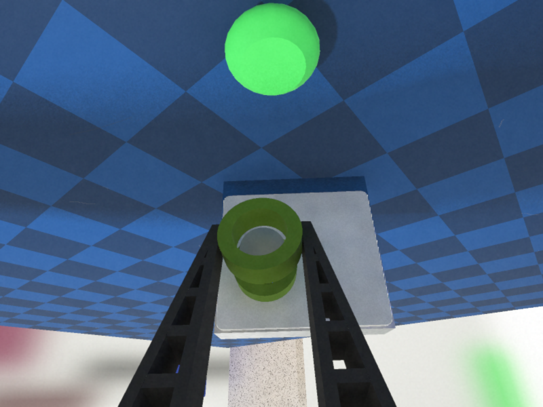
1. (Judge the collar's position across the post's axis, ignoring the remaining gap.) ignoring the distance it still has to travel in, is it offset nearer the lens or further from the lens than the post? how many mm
nearer the lens, 4.4 mm

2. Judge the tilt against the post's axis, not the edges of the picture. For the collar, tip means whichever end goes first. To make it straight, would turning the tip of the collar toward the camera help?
No
